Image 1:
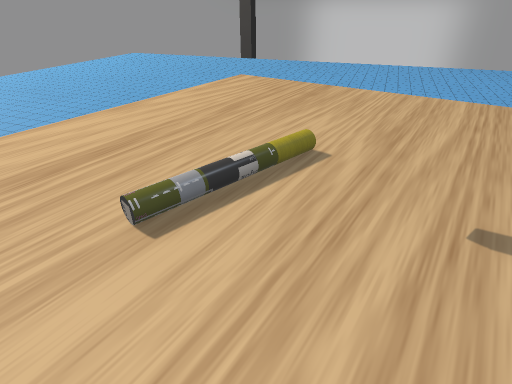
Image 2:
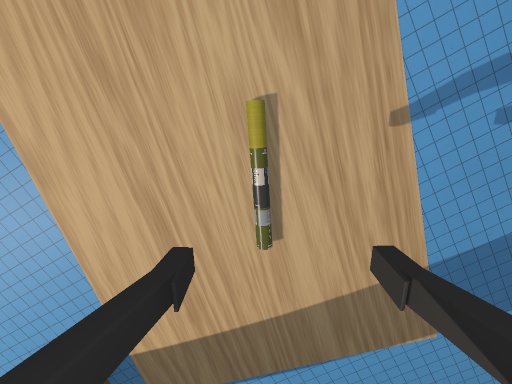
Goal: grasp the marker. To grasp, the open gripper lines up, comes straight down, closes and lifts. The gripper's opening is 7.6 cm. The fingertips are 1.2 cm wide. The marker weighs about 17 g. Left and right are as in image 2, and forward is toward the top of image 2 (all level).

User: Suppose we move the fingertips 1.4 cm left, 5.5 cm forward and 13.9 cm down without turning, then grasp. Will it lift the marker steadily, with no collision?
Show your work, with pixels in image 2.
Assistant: Open fingertips: [211, 122] and [296, 121]
Their height above the table: 0.5 cm
Way in: clear.
The fingers overlap it by 1.1 cm from their tips.
Width at the pads: 1.6 cm
Once gripped, the pads press on it head-on.
Weight: about 17 g
Center of mass: [260, 178], 5.2 cm horizontally from the middle of where it's gripped
The pads can hold that.
Answer: Yes.

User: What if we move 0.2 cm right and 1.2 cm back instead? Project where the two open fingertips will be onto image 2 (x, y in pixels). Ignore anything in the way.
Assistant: [200, 282] and [372, 281]

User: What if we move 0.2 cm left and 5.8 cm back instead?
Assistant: [198, 362] and [352, 361]

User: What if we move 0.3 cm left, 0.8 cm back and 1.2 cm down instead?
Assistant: [195, 260] and [352, 259]
